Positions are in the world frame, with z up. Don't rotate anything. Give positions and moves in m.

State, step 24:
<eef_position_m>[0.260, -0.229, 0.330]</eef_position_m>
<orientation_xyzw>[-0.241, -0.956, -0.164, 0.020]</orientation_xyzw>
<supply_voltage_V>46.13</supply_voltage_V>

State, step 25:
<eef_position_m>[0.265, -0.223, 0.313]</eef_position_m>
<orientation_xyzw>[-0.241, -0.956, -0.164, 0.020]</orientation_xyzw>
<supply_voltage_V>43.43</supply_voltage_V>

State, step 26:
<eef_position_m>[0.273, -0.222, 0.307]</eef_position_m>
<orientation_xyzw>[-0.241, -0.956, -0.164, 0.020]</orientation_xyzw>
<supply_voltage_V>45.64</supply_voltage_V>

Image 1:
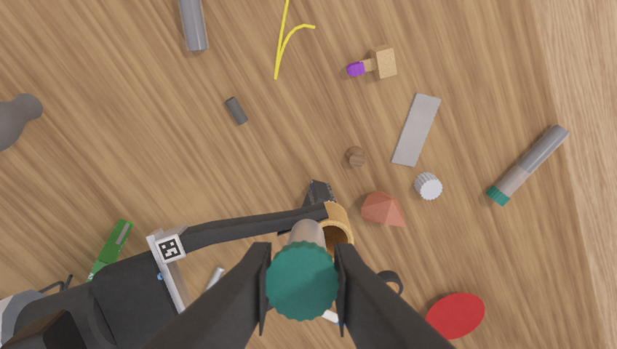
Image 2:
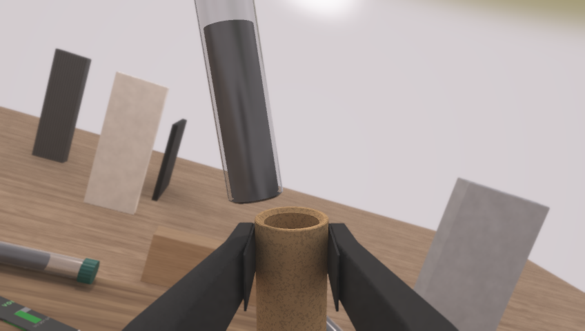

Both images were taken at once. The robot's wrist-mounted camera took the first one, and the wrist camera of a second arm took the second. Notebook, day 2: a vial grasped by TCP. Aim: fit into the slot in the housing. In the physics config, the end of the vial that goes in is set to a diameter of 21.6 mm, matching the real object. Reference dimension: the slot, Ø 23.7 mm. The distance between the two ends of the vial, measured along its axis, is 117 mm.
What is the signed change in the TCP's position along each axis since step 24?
[0.013, 0.007, -0.023]

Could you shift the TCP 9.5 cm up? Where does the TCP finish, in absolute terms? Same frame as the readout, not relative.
[0.273, -0.222, 0.402]
